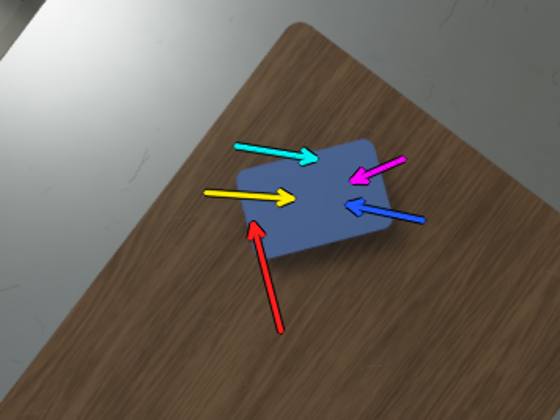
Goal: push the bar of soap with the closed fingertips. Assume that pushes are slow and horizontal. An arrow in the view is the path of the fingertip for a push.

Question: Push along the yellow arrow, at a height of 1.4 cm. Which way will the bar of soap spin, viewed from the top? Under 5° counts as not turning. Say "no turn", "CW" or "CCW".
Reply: no turn

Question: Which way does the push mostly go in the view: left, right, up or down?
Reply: right

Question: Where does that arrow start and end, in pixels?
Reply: From [206, 192] to [291, 198]
